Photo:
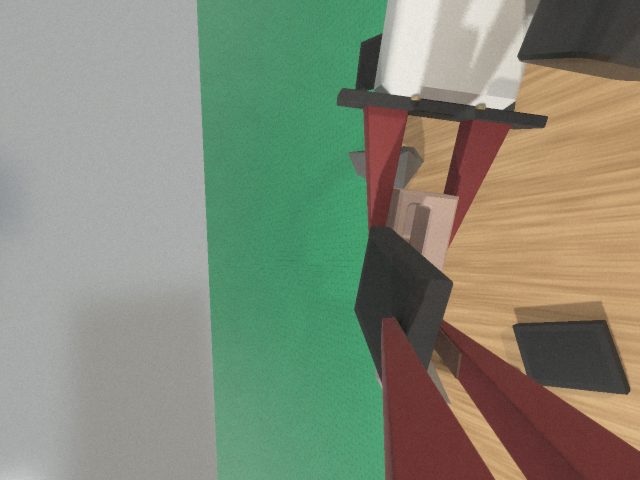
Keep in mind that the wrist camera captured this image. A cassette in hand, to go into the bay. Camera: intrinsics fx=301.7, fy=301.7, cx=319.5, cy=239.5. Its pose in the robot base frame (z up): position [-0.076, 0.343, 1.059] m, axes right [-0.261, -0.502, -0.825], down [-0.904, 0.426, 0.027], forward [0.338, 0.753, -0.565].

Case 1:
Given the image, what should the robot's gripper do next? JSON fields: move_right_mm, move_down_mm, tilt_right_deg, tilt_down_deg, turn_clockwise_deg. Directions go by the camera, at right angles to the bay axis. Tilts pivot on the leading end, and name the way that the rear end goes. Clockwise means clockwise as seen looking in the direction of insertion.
{"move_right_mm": 23.4, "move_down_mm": -9.0, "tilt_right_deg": -3, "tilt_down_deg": -5, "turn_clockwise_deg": -1}

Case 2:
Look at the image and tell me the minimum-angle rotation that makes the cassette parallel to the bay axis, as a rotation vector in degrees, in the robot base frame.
[-1, 4, 4]

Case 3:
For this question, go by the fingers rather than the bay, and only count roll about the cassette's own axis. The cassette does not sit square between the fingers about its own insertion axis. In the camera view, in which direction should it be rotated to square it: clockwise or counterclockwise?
Counterclockwise

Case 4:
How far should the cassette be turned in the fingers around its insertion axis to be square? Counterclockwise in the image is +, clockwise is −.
5.9°

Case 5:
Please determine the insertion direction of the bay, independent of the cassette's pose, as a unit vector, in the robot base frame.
[0.55, 0.66, -0.52]

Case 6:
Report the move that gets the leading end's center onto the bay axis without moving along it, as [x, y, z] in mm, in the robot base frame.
[1.7, -16.3, -19.0]
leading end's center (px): (372, 271)
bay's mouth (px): (411, 251)
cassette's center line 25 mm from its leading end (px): (385, 293)
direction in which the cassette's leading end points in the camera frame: [-0.09, -0.31, 0.95]
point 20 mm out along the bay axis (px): (425, 262)
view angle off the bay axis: 24.9 degrees
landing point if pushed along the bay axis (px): (369, 267)
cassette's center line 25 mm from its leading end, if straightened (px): (383, 289)
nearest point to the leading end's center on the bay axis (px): (415, 254)
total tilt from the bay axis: 5.5 degrees
